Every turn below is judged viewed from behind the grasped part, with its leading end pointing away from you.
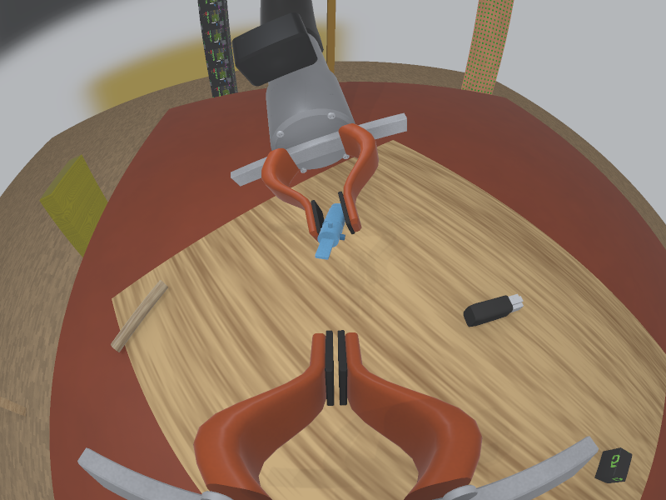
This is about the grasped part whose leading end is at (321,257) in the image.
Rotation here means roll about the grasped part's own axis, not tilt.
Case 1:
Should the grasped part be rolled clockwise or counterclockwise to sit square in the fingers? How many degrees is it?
22° clockwise
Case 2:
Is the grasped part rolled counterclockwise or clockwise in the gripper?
Counterclockwise
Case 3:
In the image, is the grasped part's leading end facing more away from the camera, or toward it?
Toward
